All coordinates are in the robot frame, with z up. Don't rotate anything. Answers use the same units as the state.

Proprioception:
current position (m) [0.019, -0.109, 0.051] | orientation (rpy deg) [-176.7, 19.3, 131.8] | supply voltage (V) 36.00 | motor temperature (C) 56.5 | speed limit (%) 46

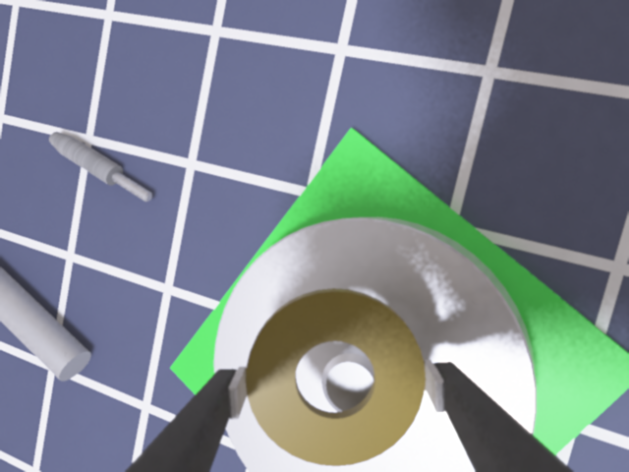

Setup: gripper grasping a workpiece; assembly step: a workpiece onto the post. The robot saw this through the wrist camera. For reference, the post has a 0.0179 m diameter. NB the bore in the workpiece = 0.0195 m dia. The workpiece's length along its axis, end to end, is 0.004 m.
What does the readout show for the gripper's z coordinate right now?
0.051 m
